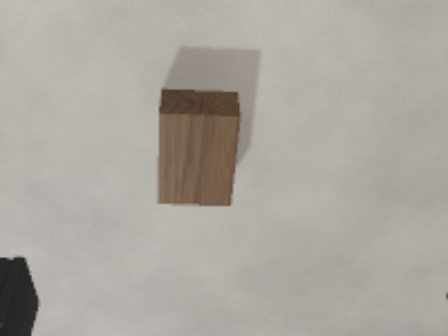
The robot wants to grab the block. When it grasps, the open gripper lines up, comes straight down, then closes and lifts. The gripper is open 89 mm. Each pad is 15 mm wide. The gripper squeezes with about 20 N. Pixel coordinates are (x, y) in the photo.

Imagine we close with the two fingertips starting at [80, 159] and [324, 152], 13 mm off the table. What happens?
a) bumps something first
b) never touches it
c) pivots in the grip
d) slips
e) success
e
